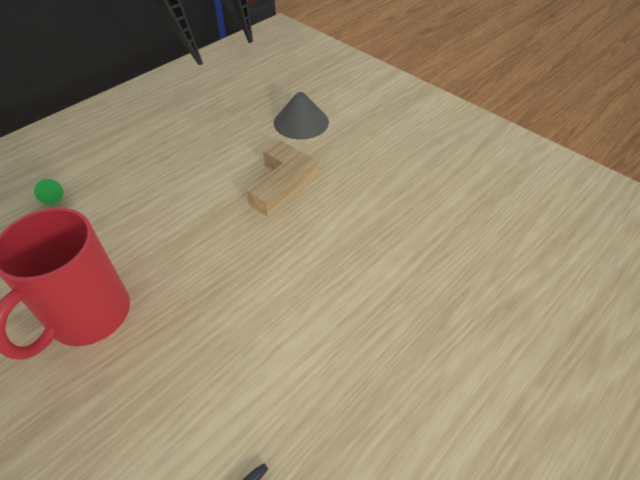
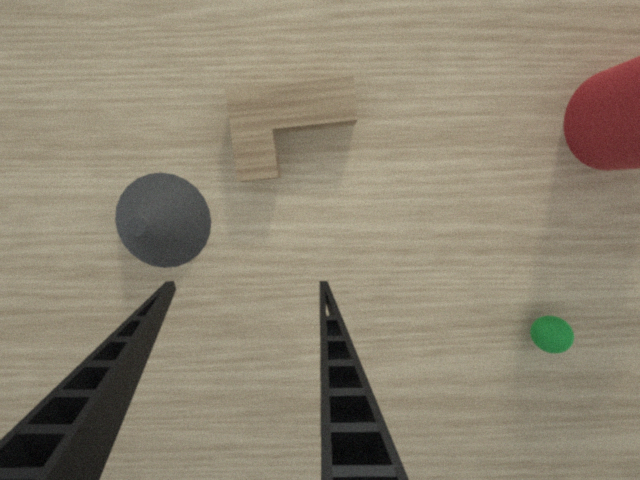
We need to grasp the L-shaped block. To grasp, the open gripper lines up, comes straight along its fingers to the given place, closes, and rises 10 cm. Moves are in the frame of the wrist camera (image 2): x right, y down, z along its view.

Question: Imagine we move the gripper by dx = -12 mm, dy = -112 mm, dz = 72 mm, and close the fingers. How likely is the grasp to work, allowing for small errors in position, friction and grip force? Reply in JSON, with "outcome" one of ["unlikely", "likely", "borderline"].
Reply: {"outcome": "unlikely"}
